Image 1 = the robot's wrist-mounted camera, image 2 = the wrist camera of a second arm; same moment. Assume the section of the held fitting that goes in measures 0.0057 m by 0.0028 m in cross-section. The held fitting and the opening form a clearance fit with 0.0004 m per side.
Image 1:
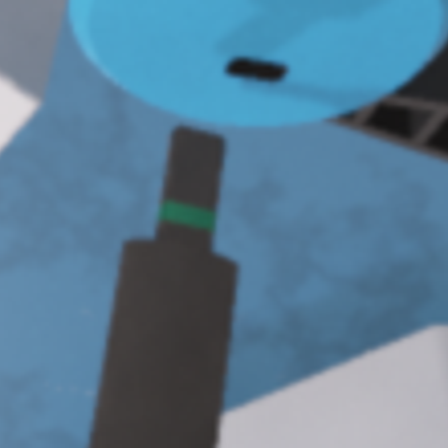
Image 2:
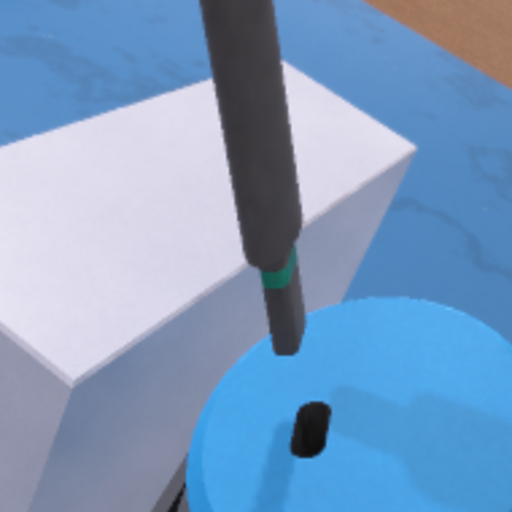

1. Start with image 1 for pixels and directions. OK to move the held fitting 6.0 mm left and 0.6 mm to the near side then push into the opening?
No. That move goes the wrong way. Swing the held fitting's back end 7° right, pivoting on its tip. Shift the held fitting 6.0 mm right and 0.6 mm to the near side. Then push it straight in.
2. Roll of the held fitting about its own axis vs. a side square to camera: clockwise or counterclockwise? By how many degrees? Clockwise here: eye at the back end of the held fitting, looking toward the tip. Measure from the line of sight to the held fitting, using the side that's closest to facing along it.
Hard to tell from this view: probably between 27° clockwise and 4° counterclockwise. I'd look again from closer, or from another side.
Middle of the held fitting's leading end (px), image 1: (198, 136)
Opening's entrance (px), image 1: (256, 69)
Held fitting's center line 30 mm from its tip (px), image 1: (157, 422)
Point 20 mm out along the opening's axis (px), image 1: (261, 243)
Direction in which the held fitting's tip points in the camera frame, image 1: [0.10, -0.87, 0.48]
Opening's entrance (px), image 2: (310, 428)
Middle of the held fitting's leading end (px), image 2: (290, 337)
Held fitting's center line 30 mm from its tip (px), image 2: (250, 79)
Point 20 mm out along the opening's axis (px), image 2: (288, 291)
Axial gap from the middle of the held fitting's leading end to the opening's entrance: 7.5 mm
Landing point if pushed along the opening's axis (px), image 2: (298, 384)
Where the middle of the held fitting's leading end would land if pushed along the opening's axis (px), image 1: (198, 74)
